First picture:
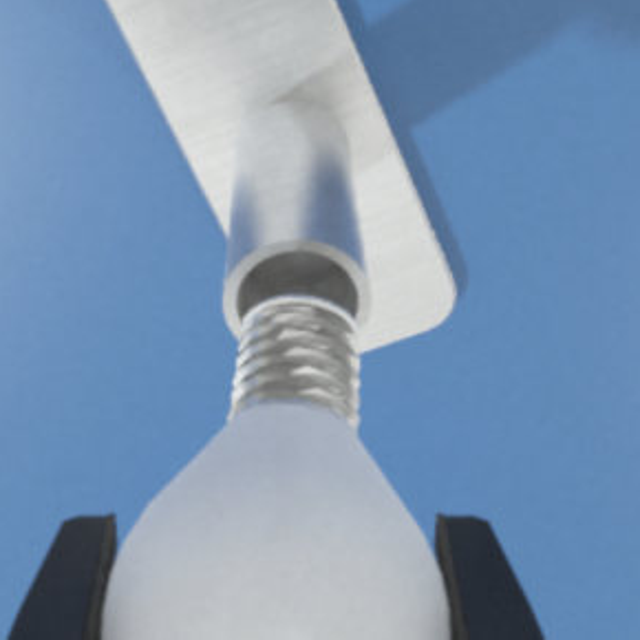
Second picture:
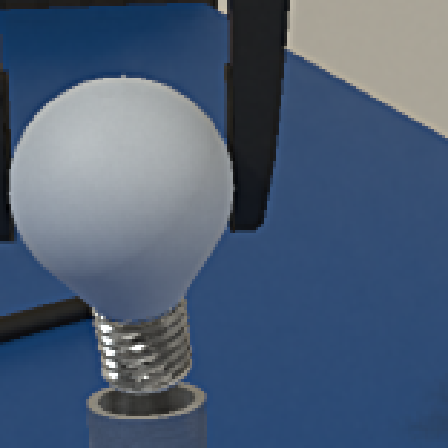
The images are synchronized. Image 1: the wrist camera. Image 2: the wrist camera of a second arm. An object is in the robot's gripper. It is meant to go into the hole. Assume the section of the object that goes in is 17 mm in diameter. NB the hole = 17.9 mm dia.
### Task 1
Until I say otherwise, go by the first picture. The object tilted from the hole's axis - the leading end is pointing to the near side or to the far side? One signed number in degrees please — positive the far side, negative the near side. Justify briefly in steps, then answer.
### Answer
Leading end at (301, 328)
30 mm back along its center line: (282, 544)
If it were straight, that would be at (307, 496)
The difference has a component of 57.9 px to the far side
At about 6.59 px/mm, that's 57.9 / 6.59 = 8.8 mm
Its rear end leans asin(8.8 / 30) = 17° that way, so its leading end points to the near side
=> -17
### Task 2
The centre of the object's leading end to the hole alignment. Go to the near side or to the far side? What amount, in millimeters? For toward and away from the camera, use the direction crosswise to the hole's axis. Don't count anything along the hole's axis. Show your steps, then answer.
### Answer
The first picture: leading end at (301, 328), hole at (297, 303)
The second picture: leading end at (148, 368), hole at (146, 399)
Let g be the gap along the axis, d the offset away from the first picture's camera, and s the offset to the right in the first picture
s ≈ 0.4 mm
In the first picture it looks 3.5 mm out along the axis: 0.59 g + 0.81 d = 3.5
In the second picture it looks 5.5 mm out along the axis: 0.94 g - 0.33 d + 0.02 s = 5.5
Solving: g = 5.9 mm, d = 0.1 mm
=> 0.1 mm to the near side
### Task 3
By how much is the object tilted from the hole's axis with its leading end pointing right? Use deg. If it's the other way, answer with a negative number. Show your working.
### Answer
Leading end at (301, 328)
30 mm back along its center line: (282, 544)
If it were straight, that would be at (307, 496)
The difference has a component of 26.7 px left
At about 8.7 px/mm, that's 26.7 / 8.7 = 3.1 mm
Its rear end leans asin(3.1 / 30) = 6° that way, so its leading end points right
=> 6
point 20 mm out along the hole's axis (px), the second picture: (143, 295)
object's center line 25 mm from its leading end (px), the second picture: (132, 255)
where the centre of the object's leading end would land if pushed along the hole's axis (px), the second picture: (149, 399)
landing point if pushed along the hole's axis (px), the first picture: (300, 303)
